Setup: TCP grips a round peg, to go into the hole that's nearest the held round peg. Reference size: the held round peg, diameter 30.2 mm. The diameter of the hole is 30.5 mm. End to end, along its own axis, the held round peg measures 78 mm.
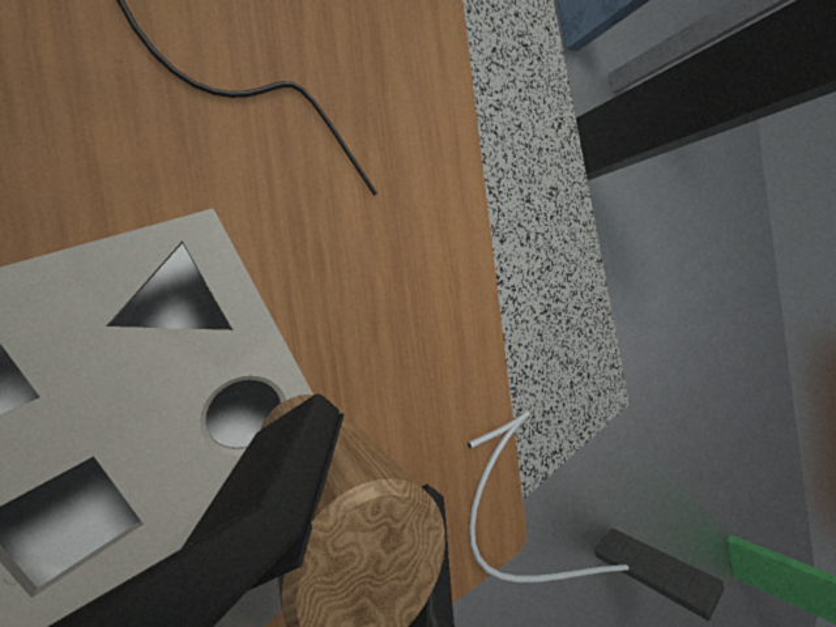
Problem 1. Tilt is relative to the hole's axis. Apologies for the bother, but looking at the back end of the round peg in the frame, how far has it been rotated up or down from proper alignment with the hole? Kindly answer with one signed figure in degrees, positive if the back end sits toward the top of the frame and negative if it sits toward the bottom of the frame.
-2°
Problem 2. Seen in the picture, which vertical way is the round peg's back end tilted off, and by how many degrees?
Down, 2°
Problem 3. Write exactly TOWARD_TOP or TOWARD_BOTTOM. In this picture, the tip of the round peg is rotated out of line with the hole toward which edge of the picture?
TOWARD_TOP
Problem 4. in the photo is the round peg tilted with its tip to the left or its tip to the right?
right
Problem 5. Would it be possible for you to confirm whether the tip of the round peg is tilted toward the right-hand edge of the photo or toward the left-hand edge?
It is tilted toward the right-hand edge.
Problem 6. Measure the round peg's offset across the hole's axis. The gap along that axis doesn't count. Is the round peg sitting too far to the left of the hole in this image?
No
